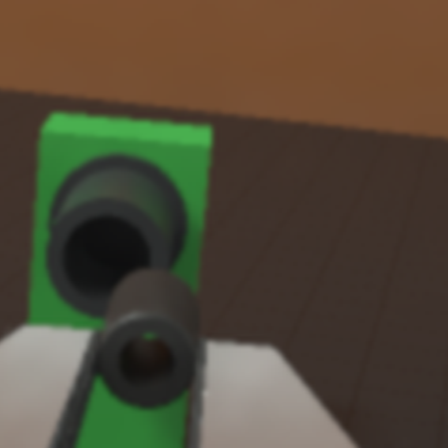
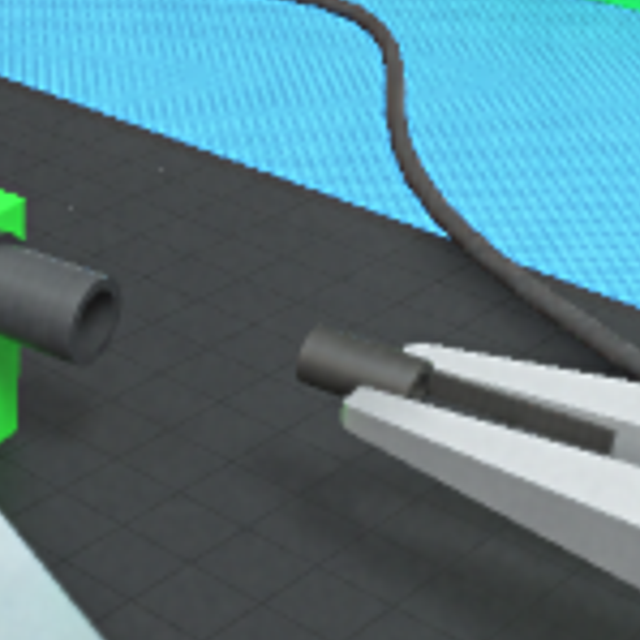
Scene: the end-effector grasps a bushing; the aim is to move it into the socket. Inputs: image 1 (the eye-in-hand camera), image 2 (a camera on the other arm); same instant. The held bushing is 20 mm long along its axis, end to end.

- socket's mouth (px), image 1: (106, 259)
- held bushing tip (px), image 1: (154, 313)
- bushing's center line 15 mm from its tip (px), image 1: (148, 349)
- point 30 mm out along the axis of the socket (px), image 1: (88, 316)
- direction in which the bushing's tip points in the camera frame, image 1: [0.04, -0.27, 0.96]
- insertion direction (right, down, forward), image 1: [0.04, -0.27, 0.96]
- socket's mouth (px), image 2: (95, 322)
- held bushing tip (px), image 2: (311, 354)
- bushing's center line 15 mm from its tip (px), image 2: (394, 381)
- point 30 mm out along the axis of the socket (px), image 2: (243, 374)
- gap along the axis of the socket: 38 mm
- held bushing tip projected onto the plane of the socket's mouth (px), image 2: (121, 290)
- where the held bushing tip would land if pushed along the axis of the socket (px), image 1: (167, 241)
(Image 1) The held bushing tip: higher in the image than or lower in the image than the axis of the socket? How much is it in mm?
higher, 3 mm
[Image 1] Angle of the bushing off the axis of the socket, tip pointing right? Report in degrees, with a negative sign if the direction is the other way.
0
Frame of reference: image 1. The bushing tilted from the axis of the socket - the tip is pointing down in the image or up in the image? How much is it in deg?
0°
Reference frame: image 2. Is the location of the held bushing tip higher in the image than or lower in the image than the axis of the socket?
higher
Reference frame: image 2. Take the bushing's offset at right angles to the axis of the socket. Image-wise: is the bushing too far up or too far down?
Too far up
